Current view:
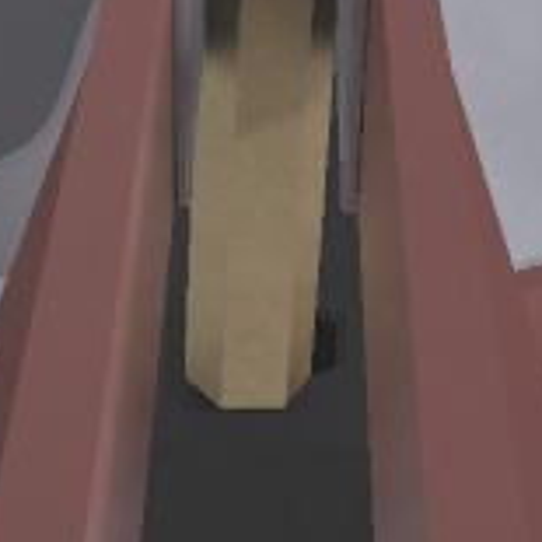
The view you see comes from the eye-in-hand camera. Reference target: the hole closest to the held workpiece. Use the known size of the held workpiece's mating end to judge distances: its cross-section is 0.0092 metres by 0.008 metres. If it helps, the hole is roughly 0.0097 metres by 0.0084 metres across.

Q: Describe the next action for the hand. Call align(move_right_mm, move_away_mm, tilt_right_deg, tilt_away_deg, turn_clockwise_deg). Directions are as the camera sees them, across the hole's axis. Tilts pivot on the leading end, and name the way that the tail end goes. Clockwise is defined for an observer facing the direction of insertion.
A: align(2.3, 6.0, 0, -9, -24)

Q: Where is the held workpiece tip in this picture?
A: (247,382)

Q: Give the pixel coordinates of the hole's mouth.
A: (281,336)

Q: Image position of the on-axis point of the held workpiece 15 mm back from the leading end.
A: (257,206)

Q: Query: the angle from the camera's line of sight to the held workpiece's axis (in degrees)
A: 55.0 deg

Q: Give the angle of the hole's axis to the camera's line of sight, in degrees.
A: 47.7 deg

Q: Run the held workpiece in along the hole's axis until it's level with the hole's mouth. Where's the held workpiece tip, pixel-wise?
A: (247,388)
